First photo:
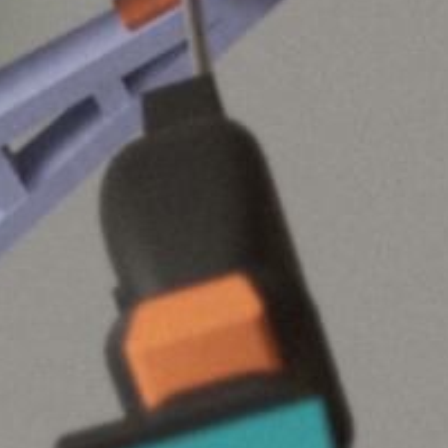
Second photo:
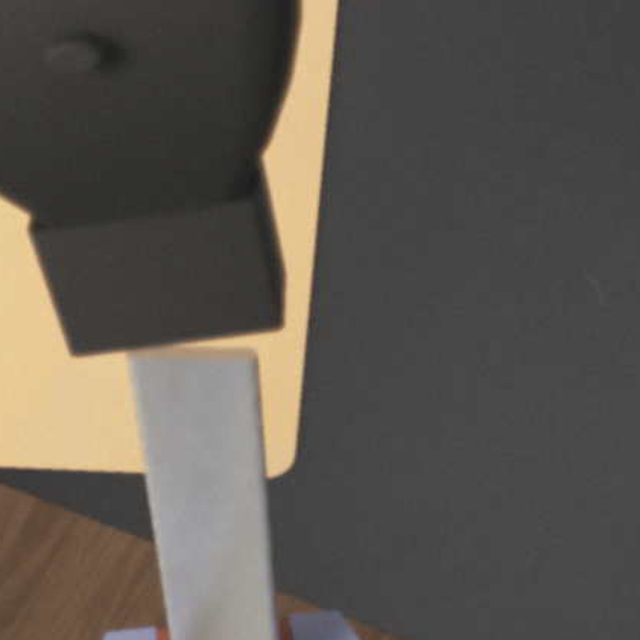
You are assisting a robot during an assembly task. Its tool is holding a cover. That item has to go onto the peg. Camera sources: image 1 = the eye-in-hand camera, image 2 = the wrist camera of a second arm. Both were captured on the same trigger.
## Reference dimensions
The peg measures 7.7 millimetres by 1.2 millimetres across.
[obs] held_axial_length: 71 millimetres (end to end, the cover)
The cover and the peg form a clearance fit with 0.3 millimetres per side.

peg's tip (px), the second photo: (191, 353)
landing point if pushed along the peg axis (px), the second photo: (185, 367)
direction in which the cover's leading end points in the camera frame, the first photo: [-0.04, -0.46, 0.89]
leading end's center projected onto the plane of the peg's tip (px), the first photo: (196, 128)
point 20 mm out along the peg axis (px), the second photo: (153, 27)
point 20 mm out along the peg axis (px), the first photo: (238, 280)

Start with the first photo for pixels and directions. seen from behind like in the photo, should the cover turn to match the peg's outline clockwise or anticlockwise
clockwise

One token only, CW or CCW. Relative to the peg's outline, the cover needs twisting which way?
CW
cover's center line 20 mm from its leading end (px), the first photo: (216, 282)
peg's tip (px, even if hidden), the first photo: (213, 126)
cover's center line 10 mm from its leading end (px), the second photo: (137, 161)

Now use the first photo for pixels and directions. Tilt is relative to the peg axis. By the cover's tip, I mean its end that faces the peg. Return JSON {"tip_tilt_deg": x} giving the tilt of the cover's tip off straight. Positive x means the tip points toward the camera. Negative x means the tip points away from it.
{"tip_tilt_deg": -7}

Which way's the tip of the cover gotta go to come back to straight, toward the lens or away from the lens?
Toward
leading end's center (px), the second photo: (179, 317)
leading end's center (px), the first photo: (199, 153)

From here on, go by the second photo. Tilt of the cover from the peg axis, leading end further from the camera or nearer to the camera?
nearer

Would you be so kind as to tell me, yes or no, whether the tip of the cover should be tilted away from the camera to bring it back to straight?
Yes
